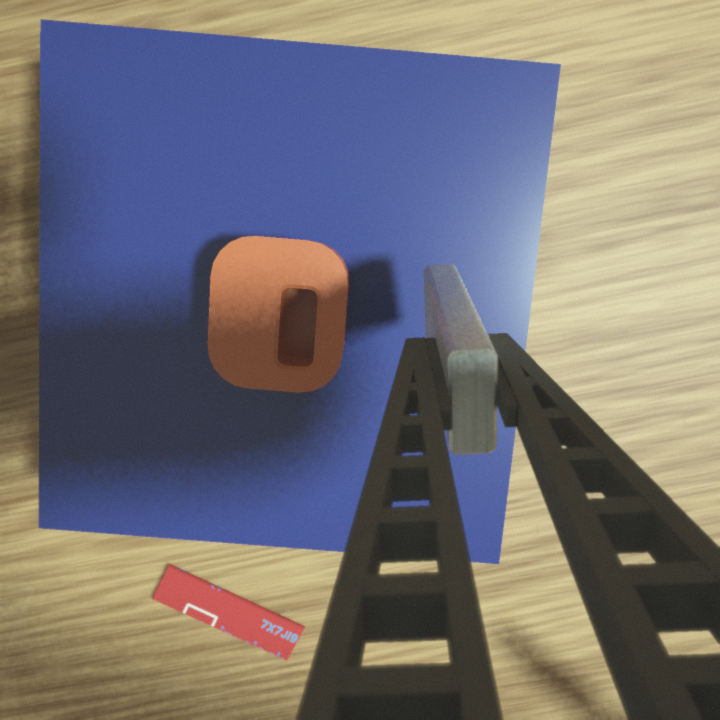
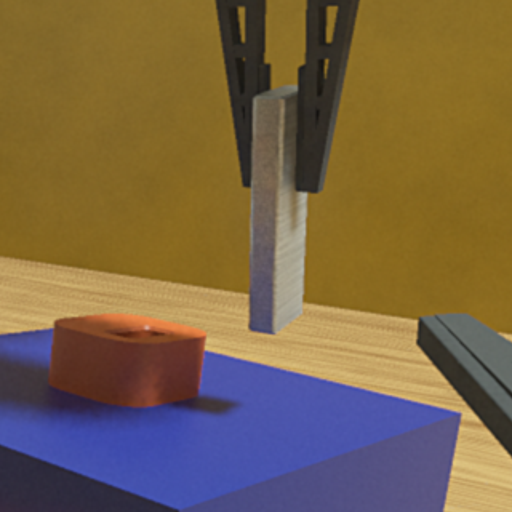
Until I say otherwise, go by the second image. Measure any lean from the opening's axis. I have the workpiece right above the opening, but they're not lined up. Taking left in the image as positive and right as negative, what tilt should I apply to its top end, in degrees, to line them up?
-6°
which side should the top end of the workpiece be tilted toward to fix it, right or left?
right
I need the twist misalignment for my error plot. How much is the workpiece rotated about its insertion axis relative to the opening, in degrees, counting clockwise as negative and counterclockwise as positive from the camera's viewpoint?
8°
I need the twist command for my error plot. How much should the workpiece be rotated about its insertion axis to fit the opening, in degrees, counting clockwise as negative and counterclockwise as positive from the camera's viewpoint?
-8°
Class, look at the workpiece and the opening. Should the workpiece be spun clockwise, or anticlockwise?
clockwise
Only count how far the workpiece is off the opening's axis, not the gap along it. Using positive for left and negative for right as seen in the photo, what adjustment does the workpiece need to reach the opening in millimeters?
+40 mm
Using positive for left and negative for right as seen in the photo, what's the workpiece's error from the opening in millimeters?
-40 mm
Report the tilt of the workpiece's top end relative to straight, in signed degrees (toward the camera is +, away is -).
+10°
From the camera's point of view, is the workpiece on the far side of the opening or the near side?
The near side
